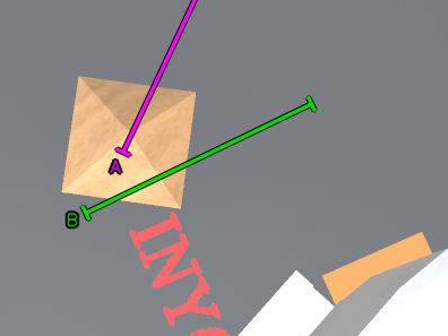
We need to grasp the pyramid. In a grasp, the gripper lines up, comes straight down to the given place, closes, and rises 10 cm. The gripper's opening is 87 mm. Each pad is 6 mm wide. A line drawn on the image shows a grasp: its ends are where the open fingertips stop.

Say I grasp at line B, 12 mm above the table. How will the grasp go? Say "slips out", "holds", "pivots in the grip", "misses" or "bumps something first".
misses
